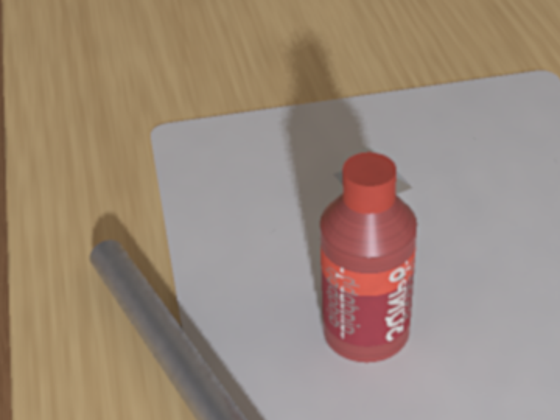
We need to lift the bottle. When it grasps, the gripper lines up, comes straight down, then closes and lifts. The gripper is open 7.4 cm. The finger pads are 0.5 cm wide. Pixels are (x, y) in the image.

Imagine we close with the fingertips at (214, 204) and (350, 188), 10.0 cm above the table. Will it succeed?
No.
